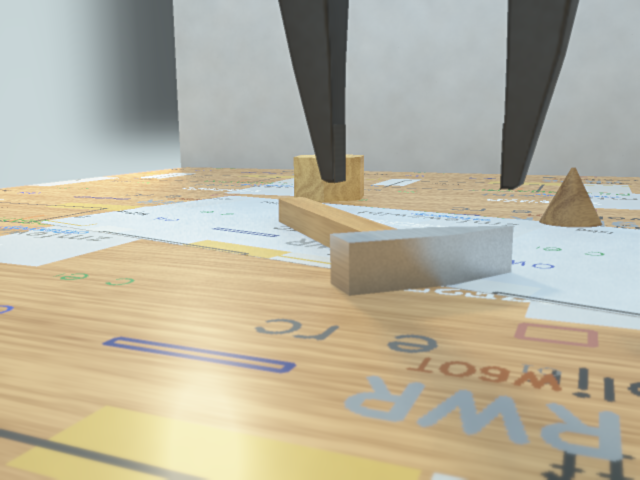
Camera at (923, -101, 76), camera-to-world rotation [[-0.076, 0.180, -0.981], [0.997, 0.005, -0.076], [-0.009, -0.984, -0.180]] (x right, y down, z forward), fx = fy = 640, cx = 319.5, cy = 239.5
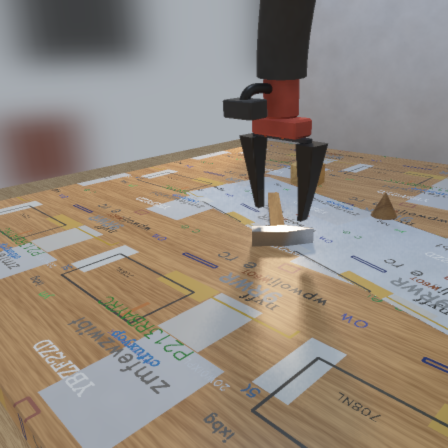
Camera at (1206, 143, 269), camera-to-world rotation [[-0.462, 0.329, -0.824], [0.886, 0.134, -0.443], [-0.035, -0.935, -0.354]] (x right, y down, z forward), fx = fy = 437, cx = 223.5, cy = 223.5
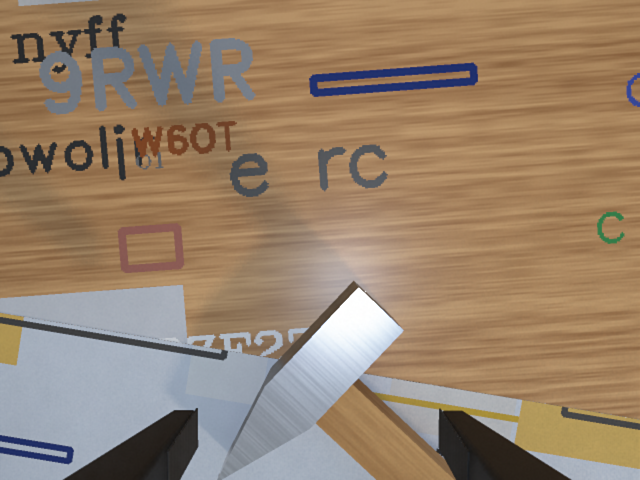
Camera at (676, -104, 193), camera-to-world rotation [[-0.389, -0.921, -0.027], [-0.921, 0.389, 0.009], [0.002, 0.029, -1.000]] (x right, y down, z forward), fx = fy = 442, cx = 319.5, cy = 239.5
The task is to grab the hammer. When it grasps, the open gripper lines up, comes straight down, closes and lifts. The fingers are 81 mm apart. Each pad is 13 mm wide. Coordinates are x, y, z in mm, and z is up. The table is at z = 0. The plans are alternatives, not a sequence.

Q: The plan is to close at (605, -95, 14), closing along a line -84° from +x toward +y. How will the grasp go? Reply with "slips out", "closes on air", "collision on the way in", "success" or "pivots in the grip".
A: collision on the way in

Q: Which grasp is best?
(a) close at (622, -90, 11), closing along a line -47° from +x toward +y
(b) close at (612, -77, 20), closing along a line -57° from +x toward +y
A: (a)

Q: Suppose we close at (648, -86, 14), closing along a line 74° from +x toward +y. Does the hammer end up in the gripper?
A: No

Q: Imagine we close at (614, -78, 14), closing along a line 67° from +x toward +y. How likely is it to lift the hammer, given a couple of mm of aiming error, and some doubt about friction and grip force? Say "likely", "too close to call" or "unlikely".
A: likely
